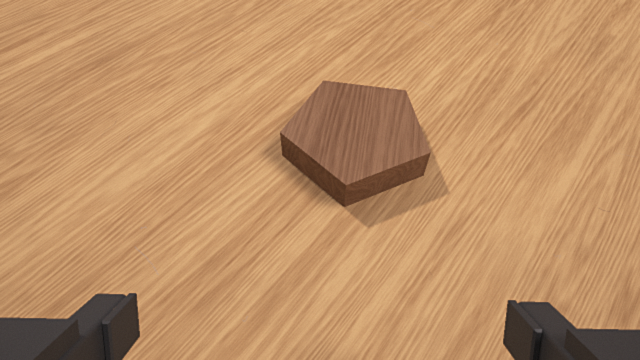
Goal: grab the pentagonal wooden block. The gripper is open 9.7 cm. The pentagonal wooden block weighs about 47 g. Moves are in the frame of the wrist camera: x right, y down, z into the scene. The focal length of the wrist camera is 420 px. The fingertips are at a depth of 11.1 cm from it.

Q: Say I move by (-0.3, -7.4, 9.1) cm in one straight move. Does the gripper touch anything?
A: No

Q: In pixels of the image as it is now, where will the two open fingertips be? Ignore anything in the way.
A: (214, 100) and (414, 103)
